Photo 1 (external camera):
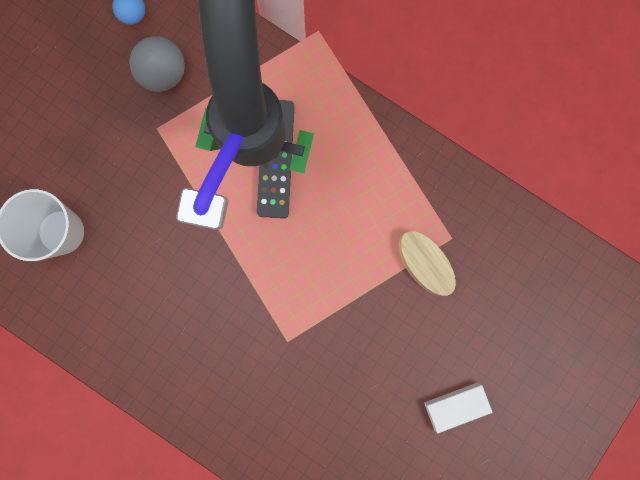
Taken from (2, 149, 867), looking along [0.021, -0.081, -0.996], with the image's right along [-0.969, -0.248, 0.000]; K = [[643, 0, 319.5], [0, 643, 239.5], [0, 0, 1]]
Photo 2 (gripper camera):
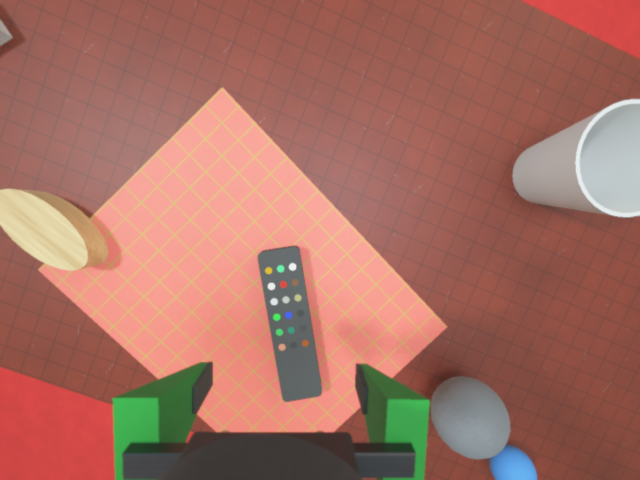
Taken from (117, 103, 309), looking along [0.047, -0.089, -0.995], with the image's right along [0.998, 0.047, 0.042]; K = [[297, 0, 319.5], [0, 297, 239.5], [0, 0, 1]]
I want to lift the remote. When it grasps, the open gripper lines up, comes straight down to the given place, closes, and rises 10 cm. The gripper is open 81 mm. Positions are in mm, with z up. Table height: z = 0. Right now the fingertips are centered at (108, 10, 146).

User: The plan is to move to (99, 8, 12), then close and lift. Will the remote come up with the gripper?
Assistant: Yes.

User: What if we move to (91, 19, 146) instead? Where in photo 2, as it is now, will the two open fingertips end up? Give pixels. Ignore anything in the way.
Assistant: (182, 358) and (326, 359)

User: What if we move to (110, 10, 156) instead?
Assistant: (210, 383) and (361, 384)

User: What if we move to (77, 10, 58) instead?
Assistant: (209, 316) and (303, 318)

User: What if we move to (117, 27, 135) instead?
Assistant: (234, 337) and (368, 339)

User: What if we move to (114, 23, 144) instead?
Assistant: (225, 350) and (365, 352)

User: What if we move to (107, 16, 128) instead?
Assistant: (221, 348) and (349, 350)

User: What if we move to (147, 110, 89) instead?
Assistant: (293, 202) and (402, 206)

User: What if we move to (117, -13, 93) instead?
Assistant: (247, 364) and (354, 365)
